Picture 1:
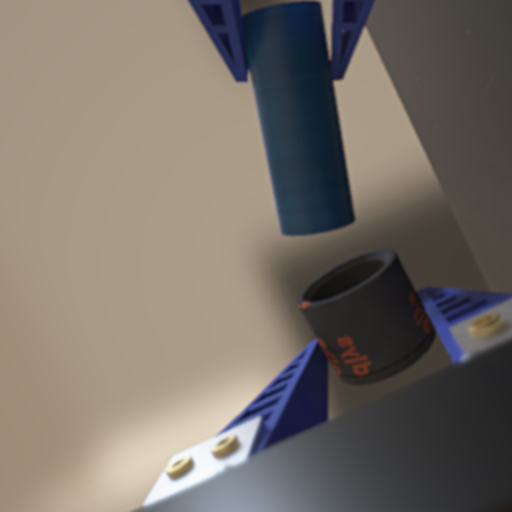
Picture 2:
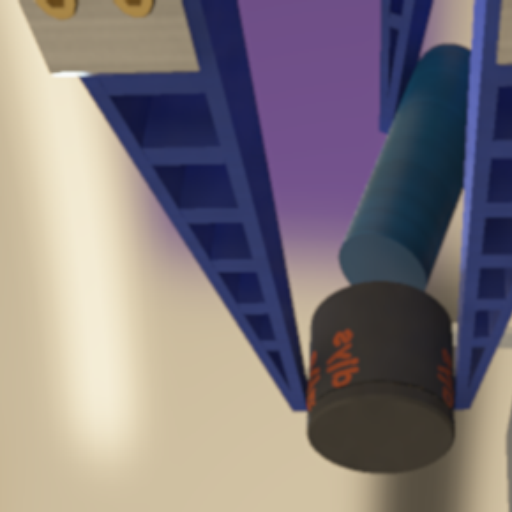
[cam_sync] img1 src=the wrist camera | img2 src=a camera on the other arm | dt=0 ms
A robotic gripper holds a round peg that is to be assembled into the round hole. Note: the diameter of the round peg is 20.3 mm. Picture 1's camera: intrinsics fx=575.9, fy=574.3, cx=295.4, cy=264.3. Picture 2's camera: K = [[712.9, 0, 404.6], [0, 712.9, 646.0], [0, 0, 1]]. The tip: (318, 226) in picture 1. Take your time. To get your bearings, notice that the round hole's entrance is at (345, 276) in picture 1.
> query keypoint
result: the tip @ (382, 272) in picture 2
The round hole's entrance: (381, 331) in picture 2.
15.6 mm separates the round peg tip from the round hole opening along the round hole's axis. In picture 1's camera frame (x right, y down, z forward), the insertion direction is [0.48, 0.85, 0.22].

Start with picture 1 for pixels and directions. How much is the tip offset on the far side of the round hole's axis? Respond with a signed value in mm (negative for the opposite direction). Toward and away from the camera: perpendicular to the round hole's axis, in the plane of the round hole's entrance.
0.8
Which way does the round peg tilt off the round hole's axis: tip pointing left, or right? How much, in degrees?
18° left
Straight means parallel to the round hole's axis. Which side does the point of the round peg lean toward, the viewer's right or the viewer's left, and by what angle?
The viewer's left, 18°
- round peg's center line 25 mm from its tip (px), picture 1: (301, 131)
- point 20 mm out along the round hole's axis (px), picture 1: (310, 212)
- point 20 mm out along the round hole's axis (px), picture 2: (382, 253)
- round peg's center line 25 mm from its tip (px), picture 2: (417, 184)
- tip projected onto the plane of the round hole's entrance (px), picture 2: (381, 334)
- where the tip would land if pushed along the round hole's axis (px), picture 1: (344, 275)
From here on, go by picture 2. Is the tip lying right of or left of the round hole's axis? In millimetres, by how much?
0.0 mm
